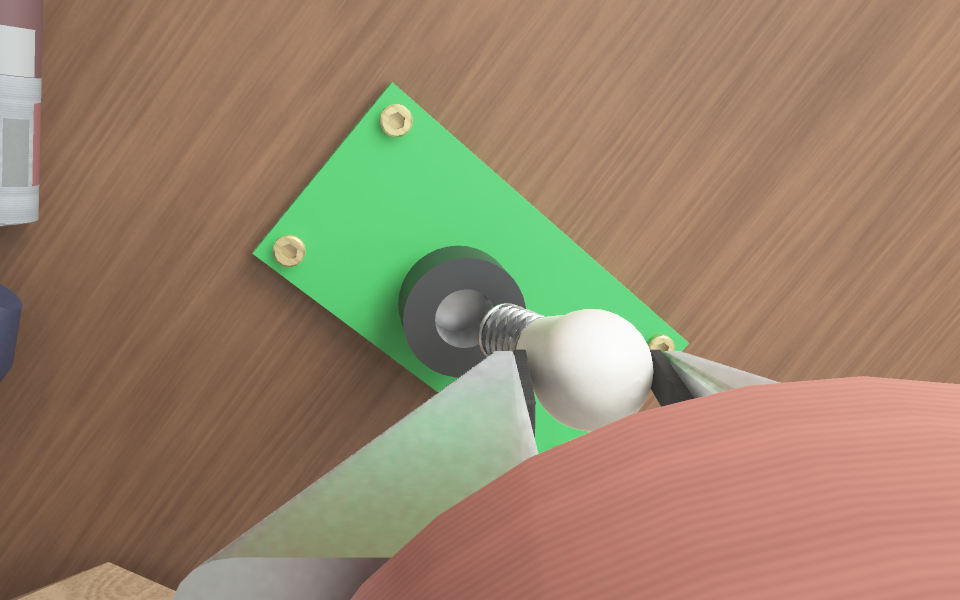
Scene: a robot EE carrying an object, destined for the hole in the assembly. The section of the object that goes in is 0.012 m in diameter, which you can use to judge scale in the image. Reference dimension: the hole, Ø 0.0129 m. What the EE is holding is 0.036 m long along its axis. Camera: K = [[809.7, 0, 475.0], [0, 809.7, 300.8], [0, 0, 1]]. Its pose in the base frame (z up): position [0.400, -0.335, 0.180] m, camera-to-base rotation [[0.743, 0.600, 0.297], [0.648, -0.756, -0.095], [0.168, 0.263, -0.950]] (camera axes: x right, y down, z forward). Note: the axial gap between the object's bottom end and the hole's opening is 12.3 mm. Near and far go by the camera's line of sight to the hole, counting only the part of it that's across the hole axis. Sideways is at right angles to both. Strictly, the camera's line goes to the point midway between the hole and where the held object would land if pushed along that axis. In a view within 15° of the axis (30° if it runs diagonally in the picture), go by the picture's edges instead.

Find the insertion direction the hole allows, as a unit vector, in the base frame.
[0.00, 0.00, -1.00]
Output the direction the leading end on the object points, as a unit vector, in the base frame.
[-0.36, -0.28, -0.89]
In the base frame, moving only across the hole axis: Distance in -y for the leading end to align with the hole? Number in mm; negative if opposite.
4
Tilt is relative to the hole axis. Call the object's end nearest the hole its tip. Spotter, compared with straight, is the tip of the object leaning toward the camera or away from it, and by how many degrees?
Toward the camera, 15.7°
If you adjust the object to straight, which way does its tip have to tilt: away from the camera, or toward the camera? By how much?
Away from the camera, 15.7 degrees
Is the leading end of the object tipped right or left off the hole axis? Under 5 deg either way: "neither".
Left
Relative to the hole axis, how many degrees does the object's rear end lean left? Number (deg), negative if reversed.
-22.6
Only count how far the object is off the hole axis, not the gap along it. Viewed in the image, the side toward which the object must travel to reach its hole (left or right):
Left
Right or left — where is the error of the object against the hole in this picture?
Right
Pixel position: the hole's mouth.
(465, 319)
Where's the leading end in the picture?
(500, 331)
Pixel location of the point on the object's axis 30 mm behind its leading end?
(610, 378)
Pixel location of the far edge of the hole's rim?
(480, 343)
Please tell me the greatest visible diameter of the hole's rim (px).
61 px
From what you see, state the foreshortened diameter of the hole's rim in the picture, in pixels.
57 px
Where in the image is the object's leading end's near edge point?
(490, 308)
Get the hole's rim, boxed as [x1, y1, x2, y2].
[435, 289, 495, 347]
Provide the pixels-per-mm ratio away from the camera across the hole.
4.5
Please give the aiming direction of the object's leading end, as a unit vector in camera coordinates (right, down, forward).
[-0.60, -0.24, 0.76]
